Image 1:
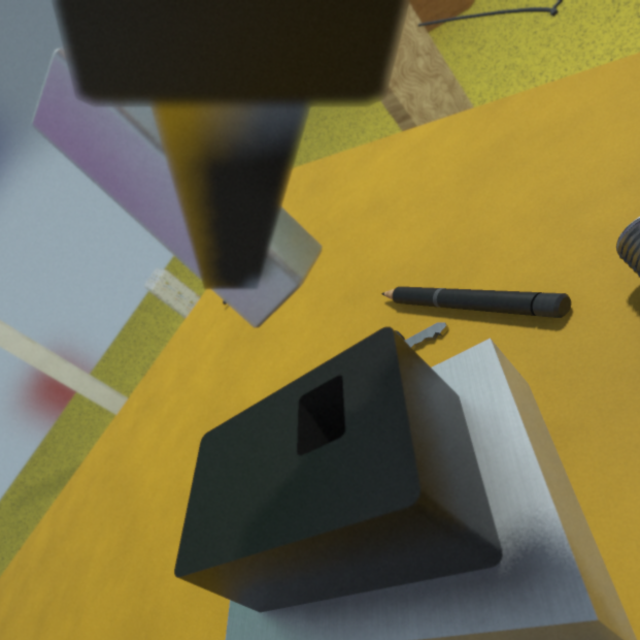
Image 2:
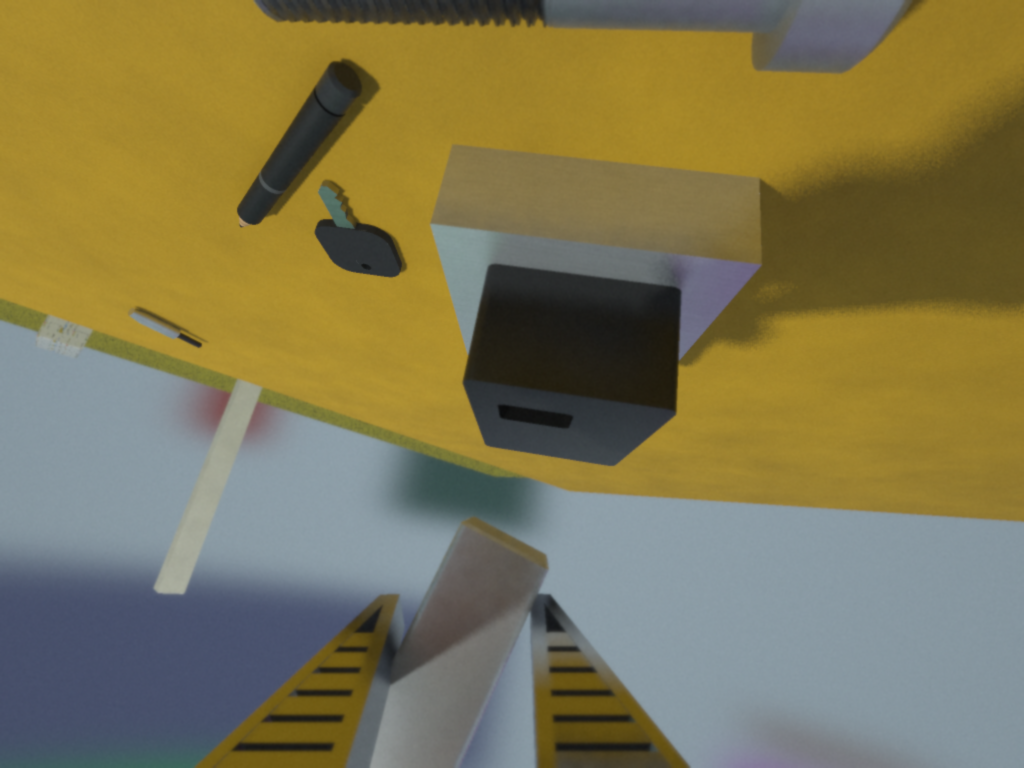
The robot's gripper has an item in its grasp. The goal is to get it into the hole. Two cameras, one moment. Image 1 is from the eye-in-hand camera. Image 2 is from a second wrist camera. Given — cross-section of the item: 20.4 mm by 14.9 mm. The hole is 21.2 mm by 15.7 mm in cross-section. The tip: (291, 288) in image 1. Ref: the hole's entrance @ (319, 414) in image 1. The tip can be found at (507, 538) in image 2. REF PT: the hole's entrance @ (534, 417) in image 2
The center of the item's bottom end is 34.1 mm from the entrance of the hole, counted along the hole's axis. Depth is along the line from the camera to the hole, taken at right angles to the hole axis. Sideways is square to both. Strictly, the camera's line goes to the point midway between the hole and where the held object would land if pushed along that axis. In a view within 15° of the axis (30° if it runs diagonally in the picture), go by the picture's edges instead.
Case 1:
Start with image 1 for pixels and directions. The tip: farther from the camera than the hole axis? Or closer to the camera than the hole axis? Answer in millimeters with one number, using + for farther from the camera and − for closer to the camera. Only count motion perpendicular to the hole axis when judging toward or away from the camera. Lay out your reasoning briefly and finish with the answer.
Image 1: tip at (291, 288), hole at (319, 414)
Image 2: tip at (507, 538), hole at (534, 417)
Let g be the gap along the axis, d the offset away from image 1's camera, and s the offset downward in image 1
s ≈ -18.0 mm
In image 1 it looks 20.6 mm out along the axis: 0.8 g + 0.6 d + 0.05 s = 20.6
In image 2 it looks -1.8 mm across the axis (right is positive): -0.84 d + 0.54 s = -1.8
Solving: g = 33.9 mm, d = -9.4 mm
Answer: -9.4
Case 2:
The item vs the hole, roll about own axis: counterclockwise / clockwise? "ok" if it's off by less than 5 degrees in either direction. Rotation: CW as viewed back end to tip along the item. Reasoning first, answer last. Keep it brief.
Across its tip, its midline runs from (270, 308) to (313, 265)
Matched to the hole, that would run from (270, 308) to (313, 265)
So it's rolled about 0°
Answer: ok
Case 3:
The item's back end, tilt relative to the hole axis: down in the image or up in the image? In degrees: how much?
2 degrees up
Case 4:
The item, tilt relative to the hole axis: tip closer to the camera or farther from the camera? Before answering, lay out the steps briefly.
If it were straight, the item would be seen about 66° from end-on
It's seen about 85° from end-on
Its back end leans 85 - 66 = 19° farther from the camera, so its tip points closer to the camera
Answer: Closer
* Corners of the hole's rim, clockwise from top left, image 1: (298, 397), (342, 372), (346, 435), (296, 458)
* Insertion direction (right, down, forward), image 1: [0.73, 0.51, 0.45]
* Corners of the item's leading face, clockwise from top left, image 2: (464, 521), (474, 516), (546, 554), (547, 565)
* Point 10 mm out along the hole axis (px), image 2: (529, 450)
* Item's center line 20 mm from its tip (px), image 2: (465, 627)
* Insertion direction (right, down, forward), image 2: [0.16, -0.93, 0.33]
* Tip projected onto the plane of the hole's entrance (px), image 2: (530, 393)
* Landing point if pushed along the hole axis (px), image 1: (386, 375)
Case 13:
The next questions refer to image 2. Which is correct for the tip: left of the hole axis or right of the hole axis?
Left
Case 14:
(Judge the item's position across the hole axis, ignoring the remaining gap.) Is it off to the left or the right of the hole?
left
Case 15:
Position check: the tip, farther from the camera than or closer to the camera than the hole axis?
Closer
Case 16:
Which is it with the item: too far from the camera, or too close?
Too close to the camera, 20.3 mm.
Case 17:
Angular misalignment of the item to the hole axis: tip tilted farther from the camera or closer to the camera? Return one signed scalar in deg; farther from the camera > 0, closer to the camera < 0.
-8
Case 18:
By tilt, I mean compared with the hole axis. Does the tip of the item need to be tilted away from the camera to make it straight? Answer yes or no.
yes
